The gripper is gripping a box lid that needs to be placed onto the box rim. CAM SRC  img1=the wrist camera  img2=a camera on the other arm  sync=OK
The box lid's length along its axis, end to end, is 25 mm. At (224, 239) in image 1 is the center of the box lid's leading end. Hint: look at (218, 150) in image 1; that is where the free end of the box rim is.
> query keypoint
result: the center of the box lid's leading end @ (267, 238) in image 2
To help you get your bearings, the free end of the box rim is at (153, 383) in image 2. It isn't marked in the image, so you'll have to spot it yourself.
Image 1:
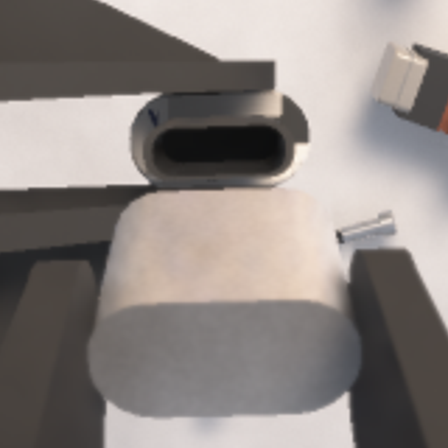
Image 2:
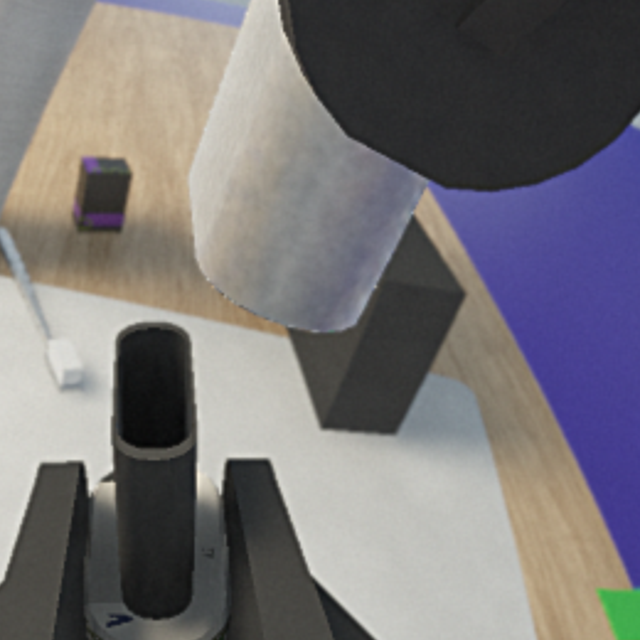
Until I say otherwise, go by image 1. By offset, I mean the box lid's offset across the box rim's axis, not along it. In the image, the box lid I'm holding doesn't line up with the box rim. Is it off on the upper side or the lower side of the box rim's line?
lower

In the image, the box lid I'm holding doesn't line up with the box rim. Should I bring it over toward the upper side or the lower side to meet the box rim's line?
upper

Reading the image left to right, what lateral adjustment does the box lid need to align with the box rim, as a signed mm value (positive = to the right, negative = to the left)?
-0.7 mm

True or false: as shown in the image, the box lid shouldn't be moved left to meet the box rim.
False

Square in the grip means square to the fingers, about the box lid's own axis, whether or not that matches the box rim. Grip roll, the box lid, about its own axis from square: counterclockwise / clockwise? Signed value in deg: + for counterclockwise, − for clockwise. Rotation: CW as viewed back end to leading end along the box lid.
0

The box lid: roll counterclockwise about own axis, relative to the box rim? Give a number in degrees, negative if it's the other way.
0

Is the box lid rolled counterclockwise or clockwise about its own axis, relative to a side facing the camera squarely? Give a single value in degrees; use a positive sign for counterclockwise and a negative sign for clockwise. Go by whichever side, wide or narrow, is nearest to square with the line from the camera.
2

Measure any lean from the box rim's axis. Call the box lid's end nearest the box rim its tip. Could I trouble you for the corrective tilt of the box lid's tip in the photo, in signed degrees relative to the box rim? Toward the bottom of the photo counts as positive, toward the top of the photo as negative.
+17°

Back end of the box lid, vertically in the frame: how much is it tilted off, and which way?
17°, down

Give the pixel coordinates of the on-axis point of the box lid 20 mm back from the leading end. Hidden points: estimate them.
(224, 334)

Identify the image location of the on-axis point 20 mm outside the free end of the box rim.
(218, 164)

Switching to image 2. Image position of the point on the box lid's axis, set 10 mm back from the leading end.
(315, 126)

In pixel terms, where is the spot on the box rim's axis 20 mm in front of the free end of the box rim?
(150, 171)

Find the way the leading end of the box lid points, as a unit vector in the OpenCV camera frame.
[-0.28, 0.70, 0.65]

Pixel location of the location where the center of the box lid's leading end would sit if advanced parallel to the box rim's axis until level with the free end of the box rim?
(256, 379)

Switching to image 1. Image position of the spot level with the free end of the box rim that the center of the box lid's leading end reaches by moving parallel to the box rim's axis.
(224, 221)
